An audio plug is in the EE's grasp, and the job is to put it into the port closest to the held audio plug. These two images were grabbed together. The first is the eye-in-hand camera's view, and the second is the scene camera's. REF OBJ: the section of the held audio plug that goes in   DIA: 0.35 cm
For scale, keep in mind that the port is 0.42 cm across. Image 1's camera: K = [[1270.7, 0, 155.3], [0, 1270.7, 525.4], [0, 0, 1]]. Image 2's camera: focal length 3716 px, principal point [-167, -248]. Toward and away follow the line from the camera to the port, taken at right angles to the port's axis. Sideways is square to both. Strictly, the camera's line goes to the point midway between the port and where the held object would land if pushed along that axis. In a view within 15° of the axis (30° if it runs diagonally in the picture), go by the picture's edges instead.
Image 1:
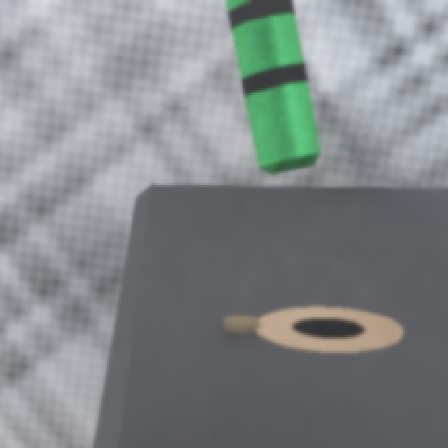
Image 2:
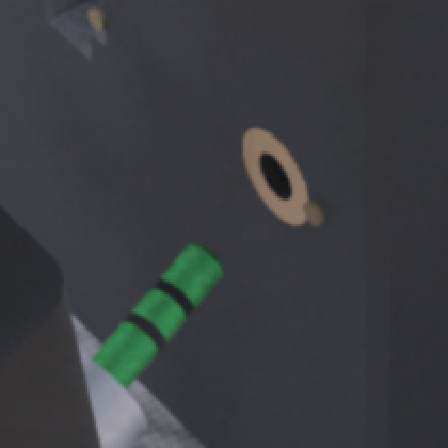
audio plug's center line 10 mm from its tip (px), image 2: [129, 350]
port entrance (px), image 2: [275, 176]
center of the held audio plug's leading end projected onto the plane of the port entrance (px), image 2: [295, 208]
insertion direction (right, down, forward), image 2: [0.84, -0.39, 0.38]
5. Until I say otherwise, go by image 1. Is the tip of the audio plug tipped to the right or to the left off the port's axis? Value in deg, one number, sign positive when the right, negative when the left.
+15
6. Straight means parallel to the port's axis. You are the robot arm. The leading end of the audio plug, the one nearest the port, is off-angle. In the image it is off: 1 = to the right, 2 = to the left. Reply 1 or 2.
1
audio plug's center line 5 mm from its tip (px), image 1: [273, 75]
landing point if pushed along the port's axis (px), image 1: [284, 319]
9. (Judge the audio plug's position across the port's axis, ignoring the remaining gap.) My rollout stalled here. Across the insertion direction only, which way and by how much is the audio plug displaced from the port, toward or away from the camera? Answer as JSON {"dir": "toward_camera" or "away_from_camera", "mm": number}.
{"dir": "away_from_camera", "mm": 1.4}
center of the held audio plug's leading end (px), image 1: [292, 169]
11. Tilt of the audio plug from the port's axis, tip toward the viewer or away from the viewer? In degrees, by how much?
toward, 13°
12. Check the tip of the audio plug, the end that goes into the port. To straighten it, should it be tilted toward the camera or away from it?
Away from it
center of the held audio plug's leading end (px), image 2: [209, 256]
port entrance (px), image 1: [328, 328]
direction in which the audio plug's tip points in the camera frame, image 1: [0.22, 0.96, 0.19]
